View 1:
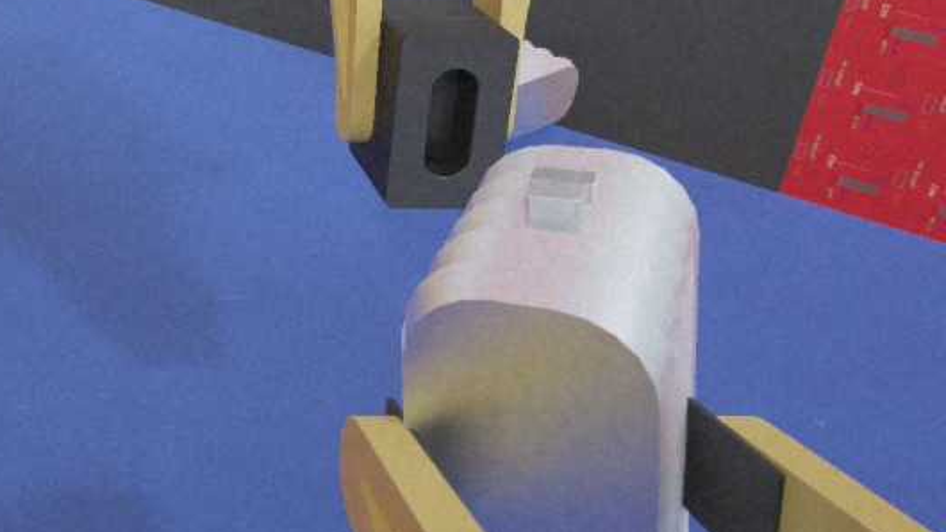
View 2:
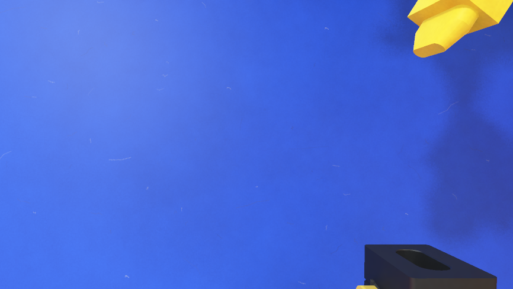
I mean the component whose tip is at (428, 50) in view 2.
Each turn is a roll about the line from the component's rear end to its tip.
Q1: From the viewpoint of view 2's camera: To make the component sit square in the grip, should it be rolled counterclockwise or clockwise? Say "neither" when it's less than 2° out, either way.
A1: counterclockwise

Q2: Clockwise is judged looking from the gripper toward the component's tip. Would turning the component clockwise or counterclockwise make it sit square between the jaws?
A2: clockwise

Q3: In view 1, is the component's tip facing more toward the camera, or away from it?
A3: away
